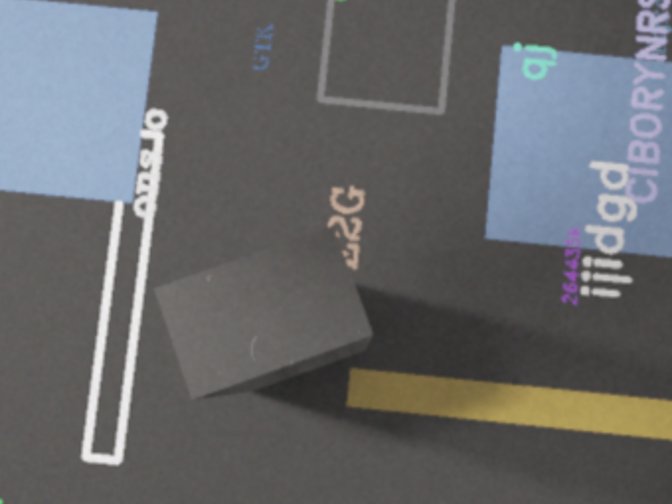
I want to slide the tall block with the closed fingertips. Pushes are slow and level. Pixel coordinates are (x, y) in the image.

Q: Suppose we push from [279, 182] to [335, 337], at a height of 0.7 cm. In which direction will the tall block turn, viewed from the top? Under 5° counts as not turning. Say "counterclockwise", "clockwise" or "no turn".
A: clockwise
